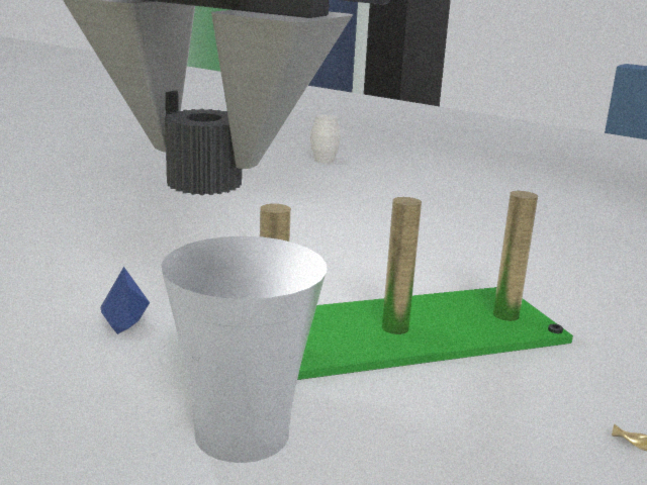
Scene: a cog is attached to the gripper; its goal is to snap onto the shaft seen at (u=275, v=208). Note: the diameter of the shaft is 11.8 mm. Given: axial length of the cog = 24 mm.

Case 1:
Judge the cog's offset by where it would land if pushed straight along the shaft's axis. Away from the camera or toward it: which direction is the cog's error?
Toward the camera.

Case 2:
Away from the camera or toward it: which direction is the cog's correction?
Away from the camera.

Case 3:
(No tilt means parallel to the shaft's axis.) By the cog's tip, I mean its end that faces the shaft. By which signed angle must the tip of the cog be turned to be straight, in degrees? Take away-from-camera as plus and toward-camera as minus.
-2°

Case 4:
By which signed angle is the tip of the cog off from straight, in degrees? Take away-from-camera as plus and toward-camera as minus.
+2°

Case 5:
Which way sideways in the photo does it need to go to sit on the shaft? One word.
right

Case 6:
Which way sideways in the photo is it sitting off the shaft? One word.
left

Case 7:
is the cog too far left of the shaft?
yes
